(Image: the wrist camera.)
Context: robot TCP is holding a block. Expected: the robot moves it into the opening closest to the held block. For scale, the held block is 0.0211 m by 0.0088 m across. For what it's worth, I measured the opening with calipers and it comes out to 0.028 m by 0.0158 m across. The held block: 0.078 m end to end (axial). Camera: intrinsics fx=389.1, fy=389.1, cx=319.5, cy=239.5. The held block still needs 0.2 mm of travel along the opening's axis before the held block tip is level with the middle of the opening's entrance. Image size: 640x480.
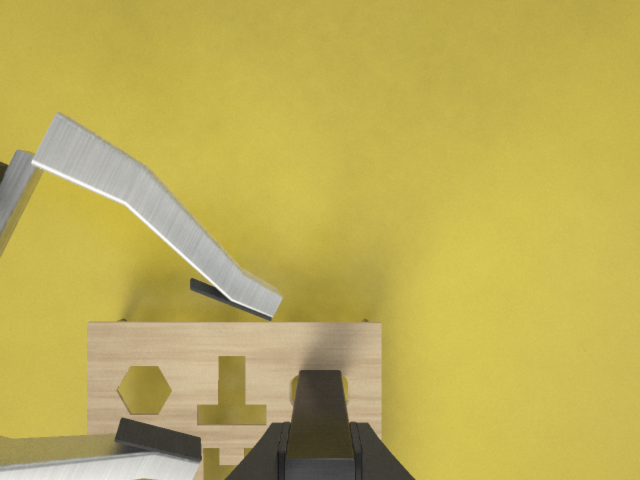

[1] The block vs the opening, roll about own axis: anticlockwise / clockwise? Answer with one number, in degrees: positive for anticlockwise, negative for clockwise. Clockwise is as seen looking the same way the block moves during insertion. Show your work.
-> Across its tip, its midline runs from (298, 378) to (341, 378)
Matched to the opening, that would run from (298, 378) to (341, 378)
So it's rolled about 0°
Answer: 0
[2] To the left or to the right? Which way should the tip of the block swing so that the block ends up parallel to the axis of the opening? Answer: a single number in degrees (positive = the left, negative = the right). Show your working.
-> Tip at (319, 378)
50 mm back along its center line: (319, 427)
If it were straight, that would be at (318, 427)
The difference has a component of 1.2 px to the right
At about 2.73 px/mm, that's 1.2 / 2.73 = 0.4 mm
Its rear end leans asin(0.4 / 50) = 0° that way
Answer: 0
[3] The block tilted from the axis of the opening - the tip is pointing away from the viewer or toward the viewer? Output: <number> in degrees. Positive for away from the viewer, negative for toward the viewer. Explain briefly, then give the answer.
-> If it were straight, the block would be seen about 20° from end-on
It's seen about 20° from end-on
Its rear end leans 20 - 20 = 0°
Answer: 0
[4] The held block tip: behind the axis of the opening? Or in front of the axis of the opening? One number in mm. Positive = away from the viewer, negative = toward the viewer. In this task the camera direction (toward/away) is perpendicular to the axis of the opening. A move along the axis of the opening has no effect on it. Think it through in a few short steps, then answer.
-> Tip at (319, 378), opening at (319, 391)
Gap along the axis ≈ 0.2 mm
Pushed straight in, it lands at (320, 378)
Its miss has a component of 12.4 px toward the viewer
Scale that way ≈ 2.02 px/mm
Offset = 12.4 / 2.02 = 6.1 mm
Answer: -6.1
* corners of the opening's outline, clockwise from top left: (291, 375), (348, 375), (348, 407), (291, 406)
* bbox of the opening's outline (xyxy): [291, 375, 348, 407]
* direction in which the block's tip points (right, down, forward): [0.00, 0.00, 1.00]
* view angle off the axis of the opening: 21 deg
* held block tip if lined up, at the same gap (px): (319, 391)
